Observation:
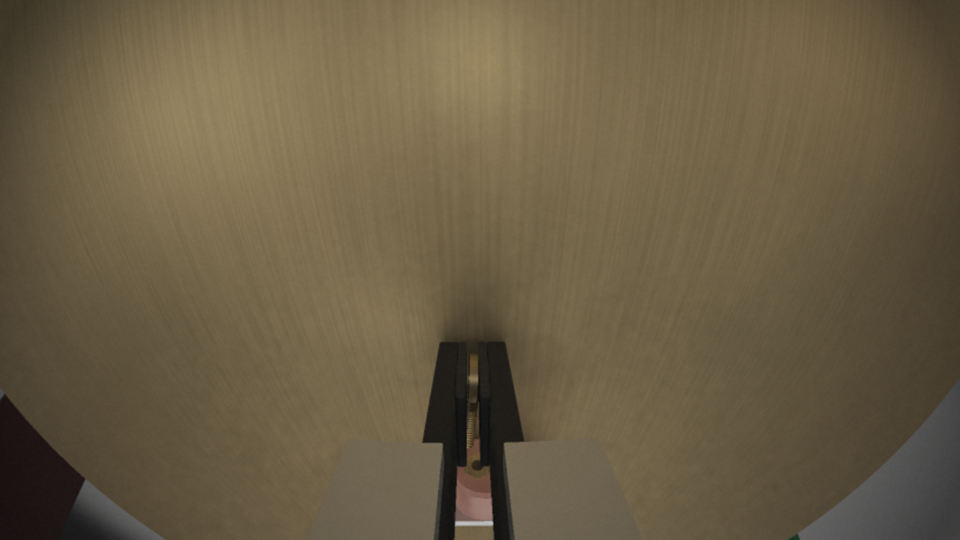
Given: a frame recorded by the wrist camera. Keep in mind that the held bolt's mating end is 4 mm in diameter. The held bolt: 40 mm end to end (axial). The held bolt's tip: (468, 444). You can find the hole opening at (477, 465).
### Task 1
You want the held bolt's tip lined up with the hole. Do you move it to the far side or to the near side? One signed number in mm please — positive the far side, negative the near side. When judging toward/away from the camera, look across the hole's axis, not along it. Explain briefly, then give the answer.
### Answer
Leading end at (468, 444), hole at (477, 465)
Gap along the axis ≈ 8.2 mm
Pushed straight in, it lands at (468, 456)
Its miss has a component of 9.4 px to the far side
Scale that way ≈ 2.47 px/mm
Offset = 9.4 / 2.47 = 3.8 mm
Answer: -3.8

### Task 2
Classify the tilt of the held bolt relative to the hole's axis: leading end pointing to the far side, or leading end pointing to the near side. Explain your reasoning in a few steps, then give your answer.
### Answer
If it were straight, the held bolt would be seen about 31° from end-on
It's seen about 33° from end-on
Its rear end leans 33 - 31 = 2° to the far side, so its leading end points to the near side
Answer: near side

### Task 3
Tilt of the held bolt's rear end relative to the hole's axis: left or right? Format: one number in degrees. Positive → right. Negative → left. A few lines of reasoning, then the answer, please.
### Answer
Leading end at (468, 444)
30 mm back along its center line: (472, 385)
If it were straight, that would be at (466, 388)
The difference has a component of 6.3 px right
At about 3.66 px/mm, that's 6.3 / 3.66 = 1.7 mm
Its rear end leans asin(1.7 / 30) = 3° that way, so its leading end points left
Answer: 3

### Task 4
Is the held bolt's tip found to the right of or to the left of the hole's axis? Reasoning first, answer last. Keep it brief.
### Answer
Leading end at (468, 444), hole at (477, 465)
Gap along the axis ≈ 8.2 mm
Pushed straight in, it lands at (468, 456)
Its miss has a component of 9.0 px left
Scale that way ≈ 2.91 px/mm
Offset = 9.0 / 2.91 = 3.1 mm
Answer: left

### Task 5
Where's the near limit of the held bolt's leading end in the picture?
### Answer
(468, 449)

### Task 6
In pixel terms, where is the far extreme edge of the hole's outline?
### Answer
(477, 459)

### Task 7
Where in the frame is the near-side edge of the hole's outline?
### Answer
(477, 470)

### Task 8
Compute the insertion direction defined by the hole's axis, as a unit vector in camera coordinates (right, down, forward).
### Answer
[0.00, 0.82, 0.57]

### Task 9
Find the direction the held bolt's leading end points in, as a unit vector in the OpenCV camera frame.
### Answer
[-0.06, 0.84, 0.54]
